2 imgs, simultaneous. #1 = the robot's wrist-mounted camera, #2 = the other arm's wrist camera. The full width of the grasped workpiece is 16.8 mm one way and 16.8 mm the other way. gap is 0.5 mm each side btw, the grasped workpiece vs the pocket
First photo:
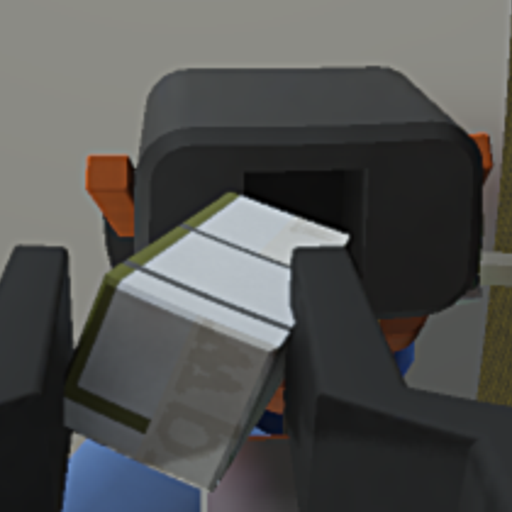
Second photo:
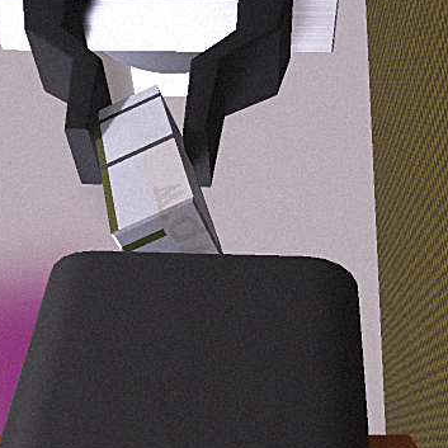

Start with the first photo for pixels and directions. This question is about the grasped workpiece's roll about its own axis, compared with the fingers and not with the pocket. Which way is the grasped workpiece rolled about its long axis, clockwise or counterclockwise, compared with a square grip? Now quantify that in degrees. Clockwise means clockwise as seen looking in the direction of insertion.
clockwise, 20°
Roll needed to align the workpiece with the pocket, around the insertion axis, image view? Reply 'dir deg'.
ccw 19
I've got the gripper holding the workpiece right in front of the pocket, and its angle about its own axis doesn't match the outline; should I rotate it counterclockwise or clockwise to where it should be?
Rotate it 19° counterclockwise.
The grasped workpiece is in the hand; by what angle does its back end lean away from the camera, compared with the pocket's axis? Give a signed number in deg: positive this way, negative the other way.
-12
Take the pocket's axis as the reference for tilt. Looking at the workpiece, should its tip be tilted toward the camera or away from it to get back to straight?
toward
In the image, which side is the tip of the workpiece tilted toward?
Right
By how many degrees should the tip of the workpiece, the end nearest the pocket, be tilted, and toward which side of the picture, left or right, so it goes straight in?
13° to the left
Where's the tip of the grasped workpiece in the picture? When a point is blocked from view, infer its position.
(267, 268)
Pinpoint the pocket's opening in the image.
(304, 227)
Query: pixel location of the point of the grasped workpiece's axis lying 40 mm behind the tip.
(183, 360)
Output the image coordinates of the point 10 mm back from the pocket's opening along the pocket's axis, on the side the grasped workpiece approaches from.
(313, 250)
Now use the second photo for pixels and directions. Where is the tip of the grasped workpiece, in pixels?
(170, 248)
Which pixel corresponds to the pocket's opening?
(197, 311)
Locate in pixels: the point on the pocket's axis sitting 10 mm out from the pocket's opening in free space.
(202, 269)
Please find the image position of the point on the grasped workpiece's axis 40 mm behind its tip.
(143, 144)
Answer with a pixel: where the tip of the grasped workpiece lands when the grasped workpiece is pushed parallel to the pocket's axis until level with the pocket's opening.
(160, 307)
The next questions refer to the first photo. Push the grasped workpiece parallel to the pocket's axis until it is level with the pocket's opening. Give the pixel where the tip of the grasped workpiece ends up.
(259, 233)
